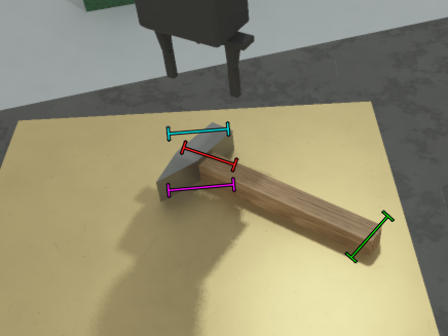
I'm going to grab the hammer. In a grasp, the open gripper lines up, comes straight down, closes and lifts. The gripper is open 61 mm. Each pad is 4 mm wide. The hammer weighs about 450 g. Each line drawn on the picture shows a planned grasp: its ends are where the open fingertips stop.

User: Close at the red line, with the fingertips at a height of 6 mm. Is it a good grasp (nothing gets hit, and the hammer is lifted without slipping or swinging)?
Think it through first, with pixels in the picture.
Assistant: Open fingertips: (183, 147) and (234, 164)
Way in: clear.
The fingers overlap it by 20 mm from their tips.
Width at the pads: 25 mm
Once gripped, the pads press on it about 5° from head-on.
Weight: about 450 g
Center of mass: (208, 162), 18 mm horizontally from the middle of where it's gripped
The pads can hold that.
Answer: Yes
